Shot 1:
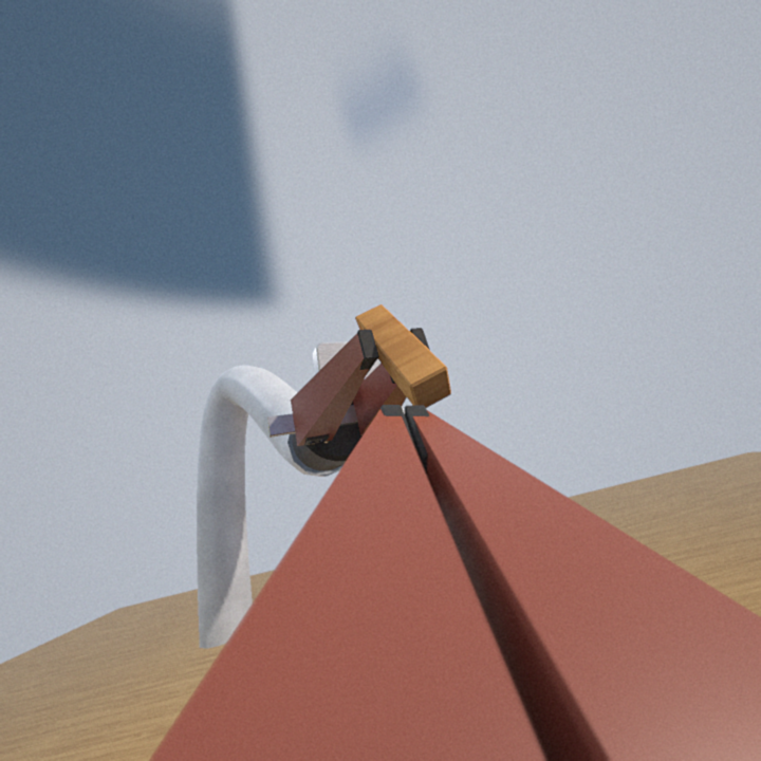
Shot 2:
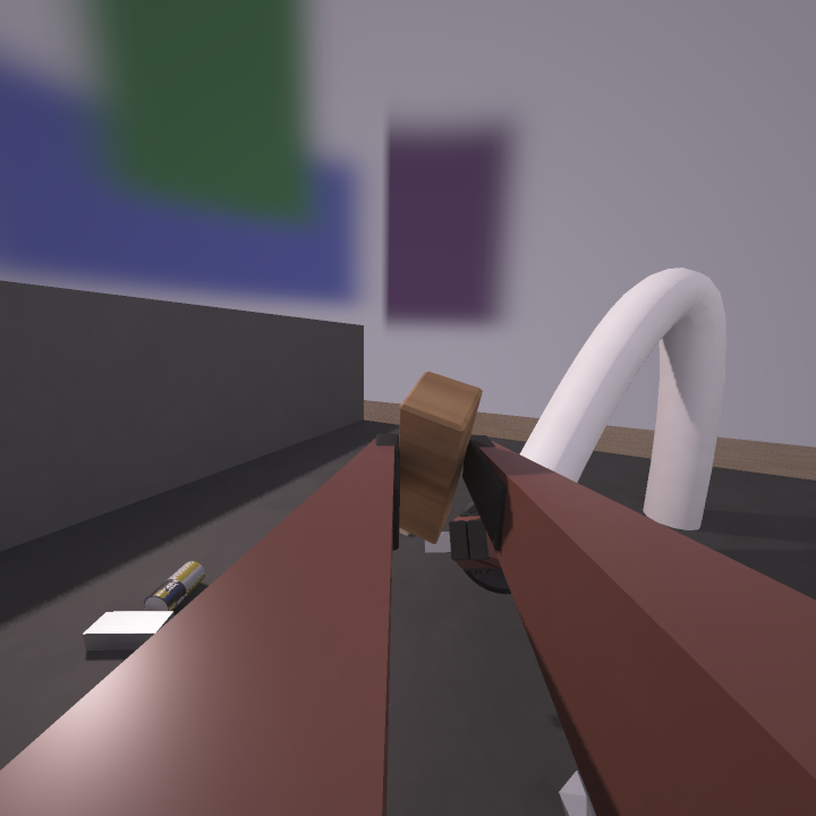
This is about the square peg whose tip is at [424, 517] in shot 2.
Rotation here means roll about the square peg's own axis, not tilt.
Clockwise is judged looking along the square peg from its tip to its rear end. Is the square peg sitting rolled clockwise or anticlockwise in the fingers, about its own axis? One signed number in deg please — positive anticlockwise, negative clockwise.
+27

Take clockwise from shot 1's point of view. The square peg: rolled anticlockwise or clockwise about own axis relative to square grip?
anticlockwise

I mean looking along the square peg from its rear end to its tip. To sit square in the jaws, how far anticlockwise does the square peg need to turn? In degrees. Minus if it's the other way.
+27

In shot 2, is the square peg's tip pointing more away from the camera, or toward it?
away
